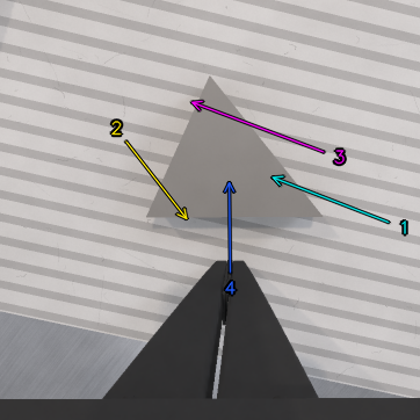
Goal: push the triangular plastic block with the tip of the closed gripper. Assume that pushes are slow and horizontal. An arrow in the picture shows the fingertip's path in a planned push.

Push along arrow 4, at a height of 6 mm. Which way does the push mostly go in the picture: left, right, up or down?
up

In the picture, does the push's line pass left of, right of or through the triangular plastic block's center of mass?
Through it

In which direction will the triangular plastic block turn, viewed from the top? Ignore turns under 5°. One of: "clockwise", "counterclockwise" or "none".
none
